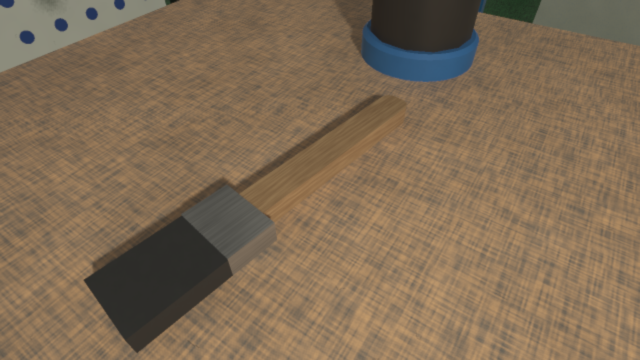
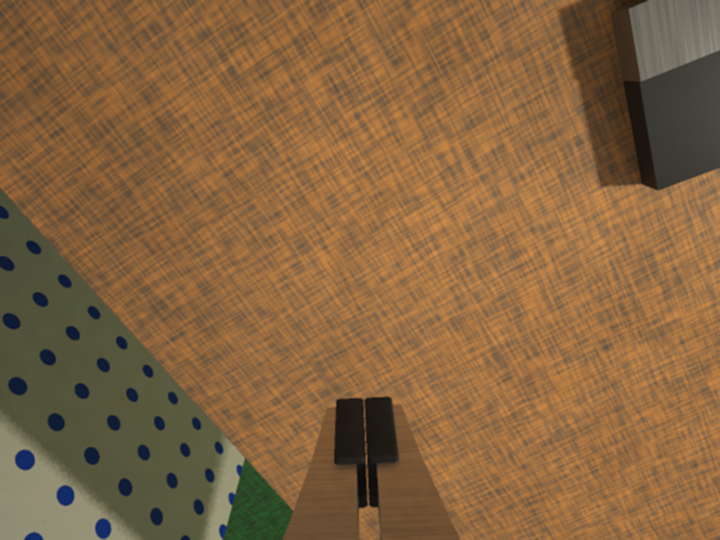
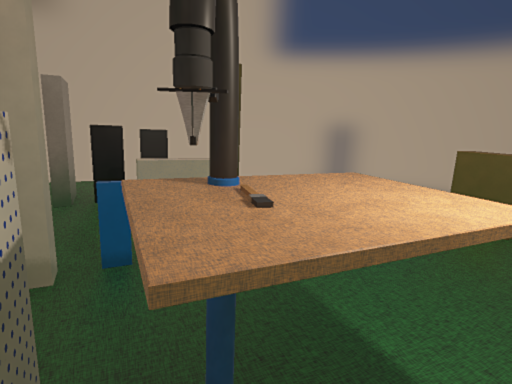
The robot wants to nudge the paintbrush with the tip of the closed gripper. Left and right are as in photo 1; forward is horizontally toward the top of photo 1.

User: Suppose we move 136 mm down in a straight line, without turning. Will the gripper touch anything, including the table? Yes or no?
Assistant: Yes
